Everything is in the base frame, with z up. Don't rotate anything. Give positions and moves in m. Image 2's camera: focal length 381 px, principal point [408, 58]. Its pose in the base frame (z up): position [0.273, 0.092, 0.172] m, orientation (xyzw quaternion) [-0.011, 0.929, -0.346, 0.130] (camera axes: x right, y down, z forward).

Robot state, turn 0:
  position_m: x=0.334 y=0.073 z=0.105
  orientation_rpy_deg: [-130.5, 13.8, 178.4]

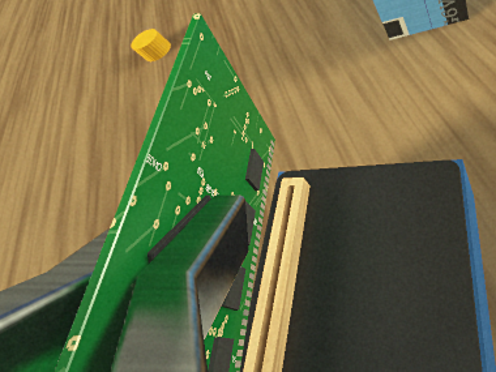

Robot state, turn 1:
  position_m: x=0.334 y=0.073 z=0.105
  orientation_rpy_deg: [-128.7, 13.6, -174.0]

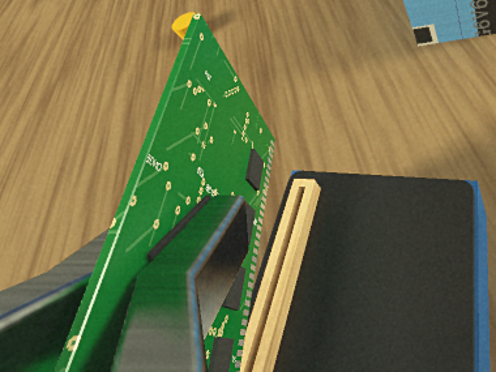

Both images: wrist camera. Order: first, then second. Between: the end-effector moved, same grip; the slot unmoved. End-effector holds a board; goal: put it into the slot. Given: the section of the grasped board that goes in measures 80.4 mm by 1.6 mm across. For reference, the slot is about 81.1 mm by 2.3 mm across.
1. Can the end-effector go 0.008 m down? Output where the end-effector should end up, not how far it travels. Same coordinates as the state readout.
x=0.334 y=0.073 z=0.097
